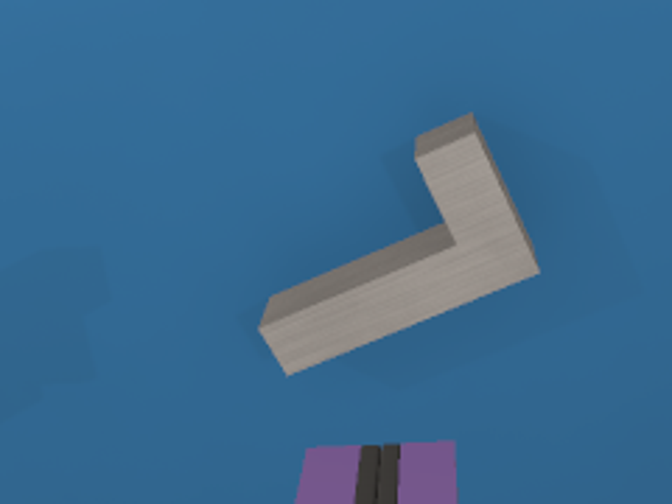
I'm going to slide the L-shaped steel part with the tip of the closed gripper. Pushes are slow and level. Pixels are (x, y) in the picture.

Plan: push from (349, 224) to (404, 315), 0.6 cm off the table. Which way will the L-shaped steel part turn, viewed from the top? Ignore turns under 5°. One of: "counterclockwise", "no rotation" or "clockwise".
counterclockwise
